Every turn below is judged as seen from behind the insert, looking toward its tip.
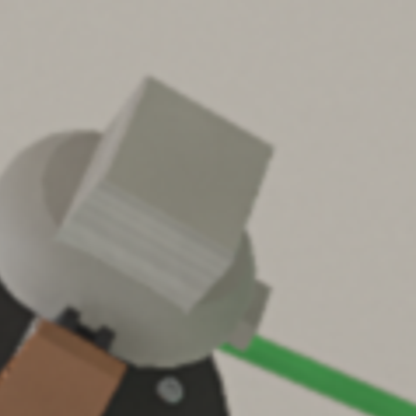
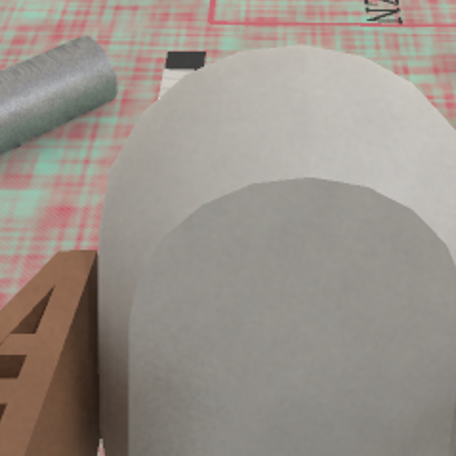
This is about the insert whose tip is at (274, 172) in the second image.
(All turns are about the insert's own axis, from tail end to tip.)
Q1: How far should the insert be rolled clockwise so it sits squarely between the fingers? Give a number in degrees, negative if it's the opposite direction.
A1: -3.7
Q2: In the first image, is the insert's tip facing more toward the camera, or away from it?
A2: Toward
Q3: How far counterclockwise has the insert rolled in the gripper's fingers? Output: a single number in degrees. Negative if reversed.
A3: -3.7
